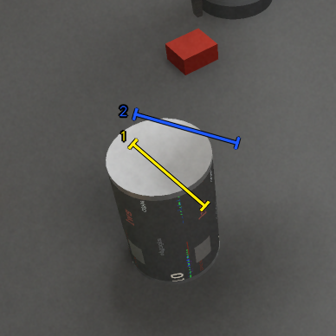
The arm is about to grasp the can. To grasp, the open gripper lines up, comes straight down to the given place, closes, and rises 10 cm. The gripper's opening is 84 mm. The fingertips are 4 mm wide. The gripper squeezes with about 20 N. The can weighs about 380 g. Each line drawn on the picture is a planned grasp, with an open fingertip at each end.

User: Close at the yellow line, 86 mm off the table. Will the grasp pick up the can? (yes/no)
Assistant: yes
